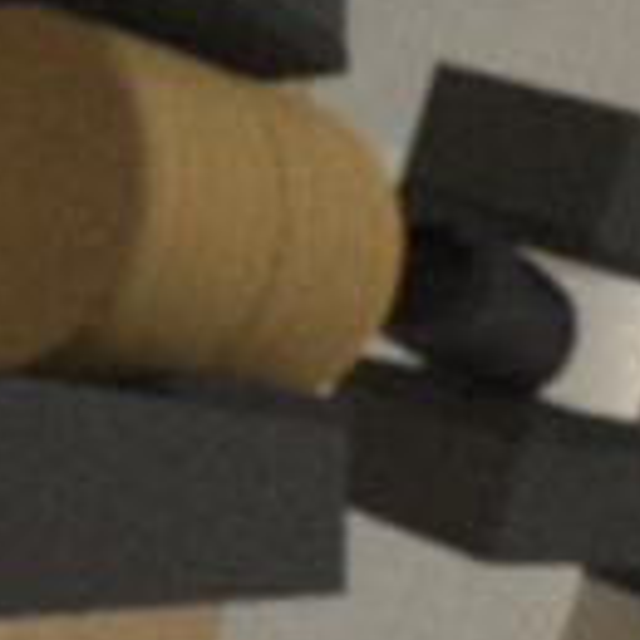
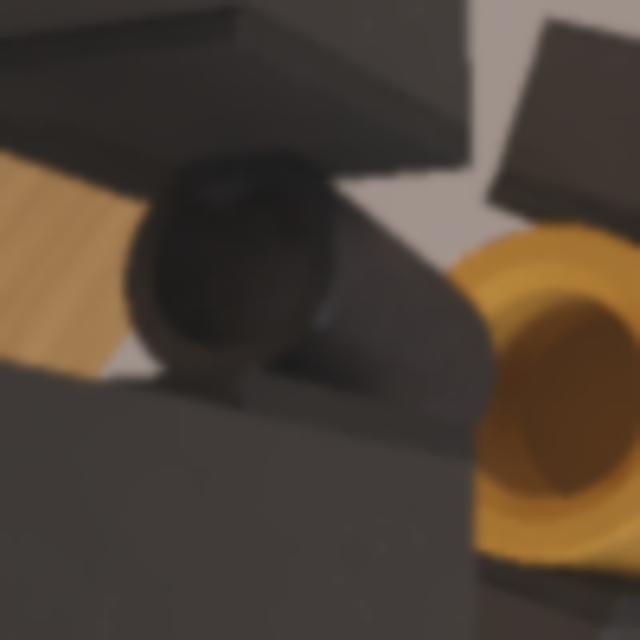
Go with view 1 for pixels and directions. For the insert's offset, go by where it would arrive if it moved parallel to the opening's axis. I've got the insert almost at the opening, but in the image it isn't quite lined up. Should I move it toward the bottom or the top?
bottom
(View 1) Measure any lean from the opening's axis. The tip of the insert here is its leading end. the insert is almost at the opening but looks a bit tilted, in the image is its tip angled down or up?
its tip is angled up.
